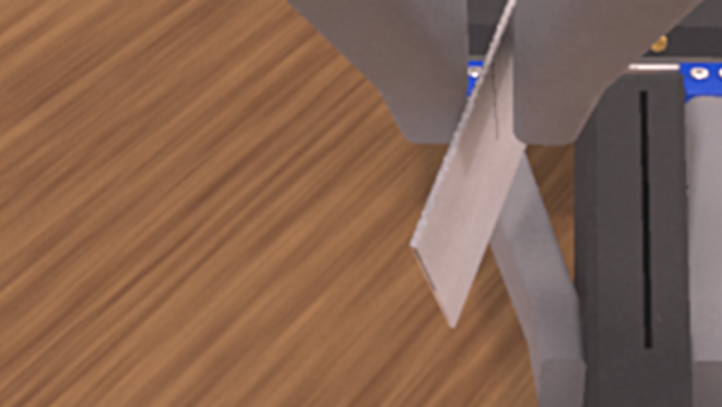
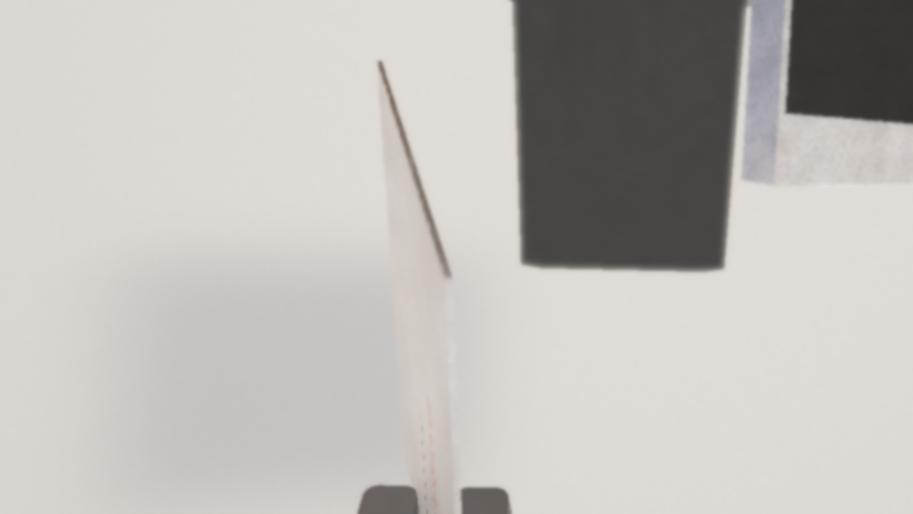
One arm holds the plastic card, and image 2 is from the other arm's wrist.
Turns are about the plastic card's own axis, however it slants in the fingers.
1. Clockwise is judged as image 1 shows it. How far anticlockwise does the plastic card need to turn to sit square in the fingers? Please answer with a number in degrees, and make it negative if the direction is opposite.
20
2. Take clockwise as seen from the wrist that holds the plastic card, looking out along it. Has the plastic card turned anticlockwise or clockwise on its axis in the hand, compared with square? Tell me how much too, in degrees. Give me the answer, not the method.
Clockwise, 20°
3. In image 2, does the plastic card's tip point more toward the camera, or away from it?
Toward
